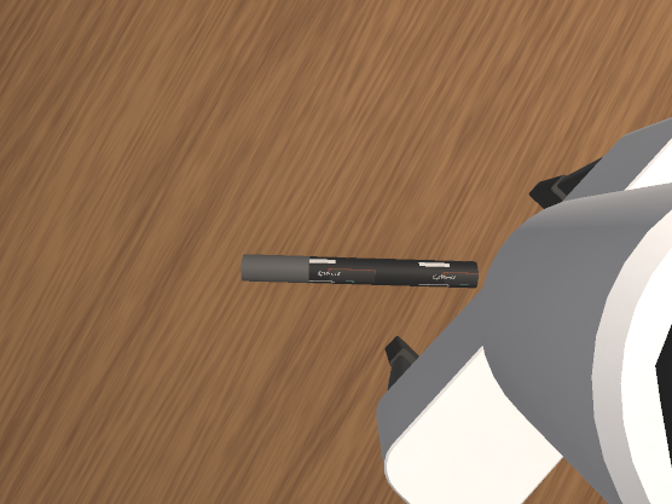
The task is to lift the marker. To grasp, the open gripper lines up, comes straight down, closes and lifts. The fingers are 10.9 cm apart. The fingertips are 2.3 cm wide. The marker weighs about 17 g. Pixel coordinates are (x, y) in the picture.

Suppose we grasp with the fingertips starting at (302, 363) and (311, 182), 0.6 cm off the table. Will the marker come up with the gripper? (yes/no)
yes
